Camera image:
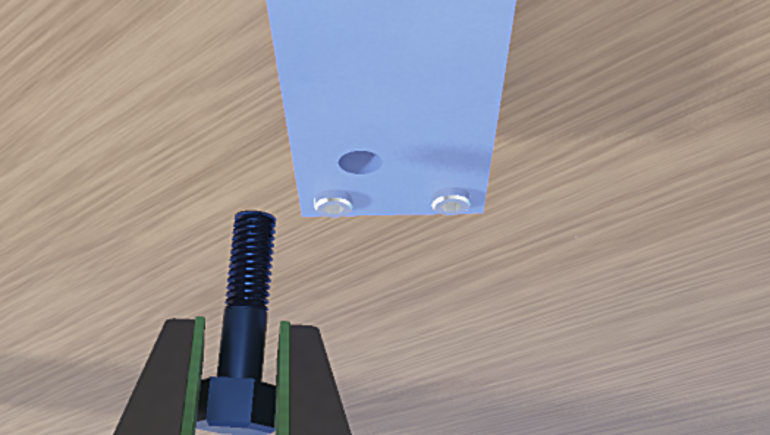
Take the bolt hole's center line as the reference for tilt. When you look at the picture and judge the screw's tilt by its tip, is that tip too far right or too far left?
The tip is too far right.

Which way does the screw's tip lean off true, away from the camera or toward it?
Toward

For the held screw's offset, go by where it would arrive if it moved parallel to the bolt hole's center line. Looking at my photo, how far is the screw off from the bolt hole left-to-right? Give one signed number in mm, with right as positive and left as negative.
-14.8 mm

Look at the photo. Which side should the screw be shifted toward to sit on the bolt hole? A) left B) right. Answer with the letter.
B

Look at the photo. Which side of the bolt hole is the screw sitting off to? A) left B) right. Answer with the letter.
A

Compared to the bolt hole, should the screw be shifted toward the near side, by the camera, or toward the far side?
Toward the far side, 5.6 mm.
